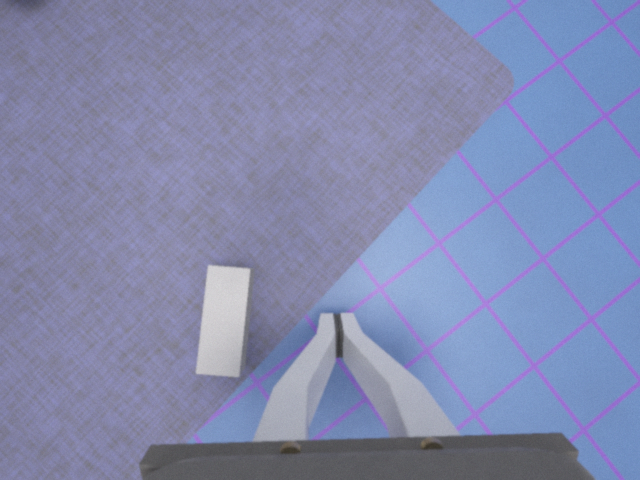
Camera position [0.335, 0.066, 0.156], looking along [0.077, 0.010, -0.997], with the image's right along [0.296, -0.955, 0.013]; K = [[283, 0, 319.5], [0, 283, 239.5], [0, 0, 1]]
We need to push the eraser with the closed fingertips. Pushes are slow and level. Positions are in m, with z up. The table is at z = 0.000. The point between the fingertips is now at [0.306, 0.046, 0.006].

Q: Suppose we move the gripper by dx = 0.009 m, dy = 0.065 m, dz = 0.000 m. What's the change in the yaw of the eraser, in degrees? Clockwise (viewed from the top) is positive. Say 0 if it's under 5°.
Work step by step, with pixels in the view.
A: The push goes from [336, 326] to [224, 272].
In the view, it goes mostly left.
The center of mass is at [227, 318].
The push's line passes above the center of mass.
Pushing left, above the center of mass, turns it counterclockwise.
Answer: -40
